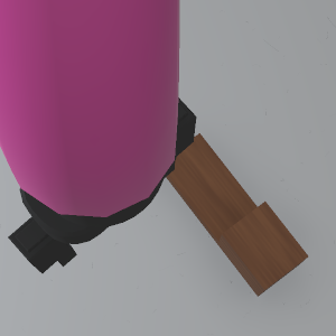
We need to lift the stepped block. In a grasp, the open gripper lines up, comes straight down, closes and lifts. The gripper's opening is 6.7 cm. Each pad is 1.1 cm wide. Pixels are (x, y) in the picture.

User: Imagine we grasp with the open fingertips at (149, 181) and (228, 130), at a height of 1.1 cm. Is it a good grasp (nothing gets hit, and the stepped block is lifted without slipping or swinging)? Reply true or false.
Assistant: true
